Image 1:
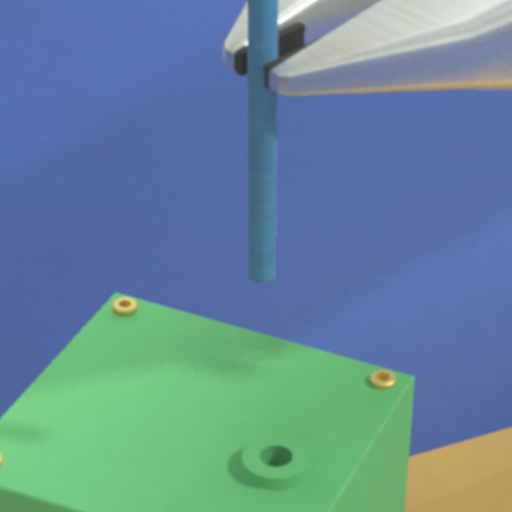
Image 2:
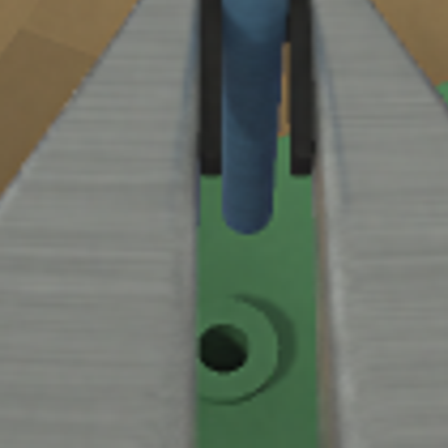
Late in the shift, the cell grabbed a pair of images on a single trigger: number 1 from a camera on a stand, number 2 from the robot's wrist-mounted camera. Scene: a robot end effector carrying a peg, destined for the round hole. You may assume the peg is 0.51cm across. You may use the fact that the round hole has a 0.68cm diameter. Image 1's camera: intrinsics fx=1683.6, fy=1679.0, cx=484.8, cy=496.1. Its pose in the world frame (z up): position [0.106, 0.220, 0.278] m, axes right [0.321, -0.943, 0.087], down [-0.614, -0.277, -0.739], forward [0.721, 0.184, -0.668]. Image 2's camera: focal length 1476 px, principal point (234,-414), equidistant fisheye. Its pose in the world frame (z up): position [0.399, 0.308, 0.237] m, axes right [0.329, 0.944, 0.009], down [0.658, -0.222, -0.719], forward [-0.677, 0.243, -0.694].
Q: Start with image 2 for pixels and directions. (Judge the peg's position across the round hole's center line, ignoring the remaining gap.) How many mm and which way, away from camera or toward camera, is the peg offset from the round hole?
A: 1.8 mm away from the camera.

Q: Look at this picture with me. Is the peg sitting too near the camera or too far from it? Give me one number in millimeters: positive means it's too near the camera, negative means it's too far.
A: -1.8 mm
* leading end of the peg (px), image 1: (262,275)
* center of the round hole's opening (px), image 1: (276,456)
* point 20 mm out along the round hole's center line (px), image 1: (276,379)
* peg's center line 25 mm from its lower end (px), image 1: (262,159)
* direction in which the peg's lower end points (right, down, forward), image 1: [-0.09, 0.74, 0.67]
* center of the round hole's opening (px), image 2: (223,348)
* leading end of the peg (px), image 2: (247,211)
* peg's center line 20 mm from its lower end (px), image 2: (250,131)
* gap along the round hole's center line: 0.0447 m
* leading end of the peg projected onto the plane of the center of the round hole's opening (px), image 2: (241,336)
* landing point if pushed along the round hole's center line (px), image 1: (262,454)

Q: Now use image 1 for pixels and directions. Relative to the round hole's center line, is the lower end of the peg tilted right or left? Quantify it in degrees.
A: 0 degrees
